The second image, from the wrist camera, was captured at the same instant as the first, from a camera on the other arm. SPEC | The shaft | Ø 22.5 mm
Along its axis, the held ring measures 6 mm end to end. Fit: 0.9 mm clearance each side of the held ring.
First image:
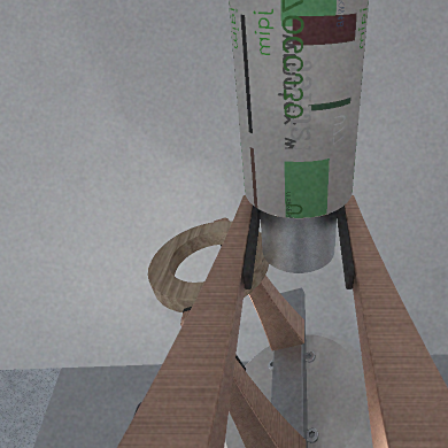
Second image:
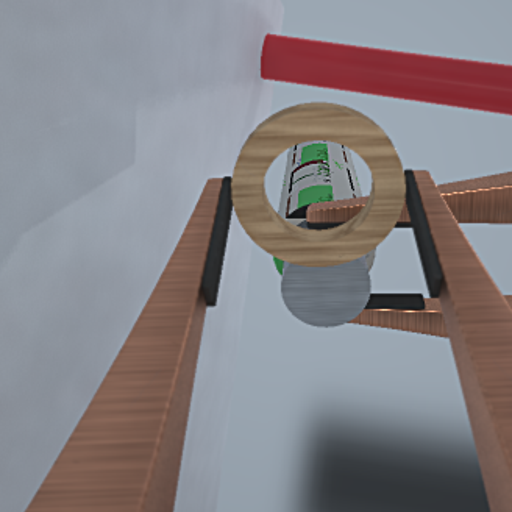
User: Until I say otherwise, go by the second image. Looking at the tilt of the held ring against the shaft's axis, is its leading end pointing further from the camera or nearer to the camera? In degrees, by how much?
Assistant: 6 degrees nearer
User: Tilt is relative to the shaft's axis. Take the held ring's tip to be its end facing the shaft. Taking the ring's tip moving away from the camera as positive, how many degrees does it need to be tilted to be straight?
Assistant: 6°
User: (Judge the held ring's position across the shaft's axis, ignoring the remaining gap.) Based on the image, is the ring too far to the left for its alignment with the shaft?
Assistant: Yes
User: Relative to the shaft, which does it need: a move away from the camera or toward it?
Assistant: away
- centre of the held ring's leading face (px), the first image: [208, 254]
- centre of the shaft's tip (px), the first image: [298, 248]
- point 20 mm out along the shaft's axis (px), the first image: [298, 294]
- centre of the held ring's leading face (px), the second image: [318, 182]
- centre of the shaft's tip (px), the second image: [326, 288]
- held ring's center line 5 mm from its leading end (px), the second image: [318, 192]
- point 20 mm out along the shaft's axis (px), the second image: [328, 335]
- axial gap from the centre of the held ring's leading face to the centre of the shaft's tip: 3.5 mm
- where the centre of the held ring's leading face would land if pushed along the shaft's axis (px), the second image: [318, 178]
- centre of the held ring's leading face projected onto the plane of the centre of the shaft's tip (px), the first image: [206, 246]
